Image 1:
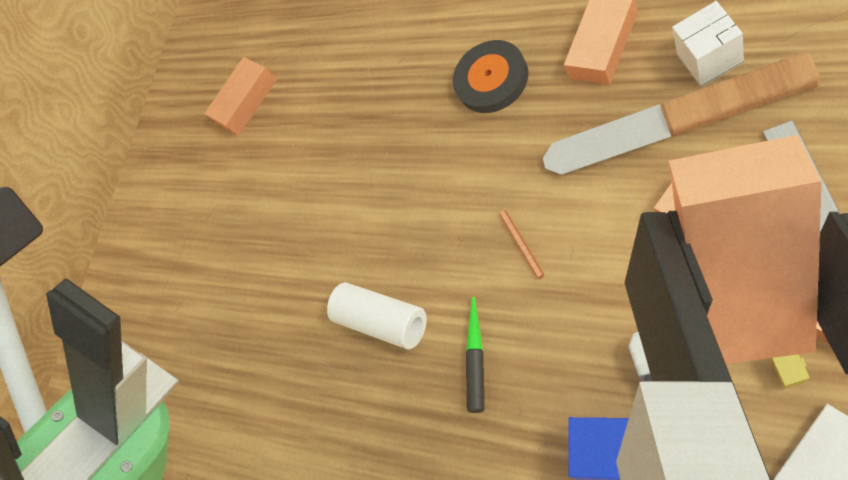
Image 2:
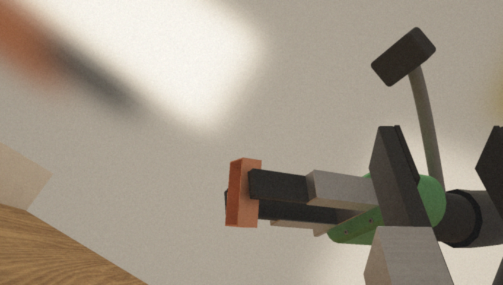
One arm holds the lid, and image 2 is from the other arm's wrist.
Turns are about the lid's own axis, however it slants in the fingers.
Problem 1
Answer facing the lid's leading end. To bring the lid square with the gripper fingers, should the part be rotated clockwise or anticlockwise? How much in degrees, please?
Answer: 18° anticlockwise
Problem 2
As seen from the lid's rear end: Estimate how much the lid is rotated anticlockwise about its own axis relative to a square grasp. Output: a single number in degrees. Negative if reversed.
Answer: 18
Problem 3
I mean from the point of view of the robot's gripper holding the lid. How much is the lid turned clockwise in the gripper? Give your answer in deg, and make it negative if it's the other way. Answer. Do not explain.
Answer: -18
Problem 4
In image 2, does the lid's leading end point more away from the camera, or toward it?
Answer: Toward
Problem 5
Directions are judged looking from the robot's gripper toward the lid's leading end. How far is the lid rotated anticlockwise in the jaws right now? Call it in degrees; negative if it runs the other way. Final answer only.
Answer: 18
